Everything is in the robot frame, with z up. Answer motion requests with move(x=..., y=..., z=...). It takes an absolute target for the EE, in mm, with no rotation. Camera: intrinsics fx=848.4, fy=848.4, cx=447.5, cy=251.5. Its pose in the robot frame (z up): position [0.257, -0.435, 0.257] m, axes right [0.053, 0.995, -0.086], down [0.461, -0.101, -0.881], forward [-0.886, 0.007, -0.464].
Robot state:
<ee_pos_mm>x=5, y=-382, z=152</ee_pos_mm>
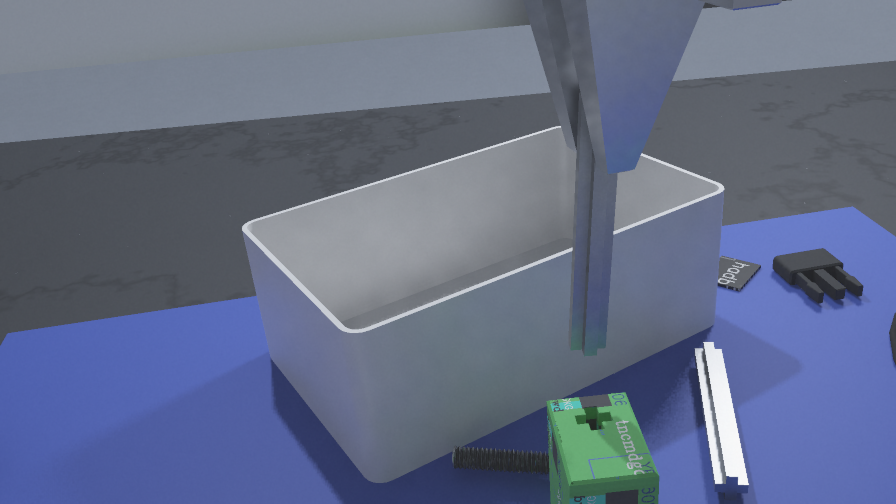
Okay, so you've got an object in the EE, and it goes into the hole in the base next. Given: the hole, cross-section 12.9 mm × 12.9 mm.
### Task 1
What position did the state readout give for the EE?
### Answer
x=5, y=-382, z=152
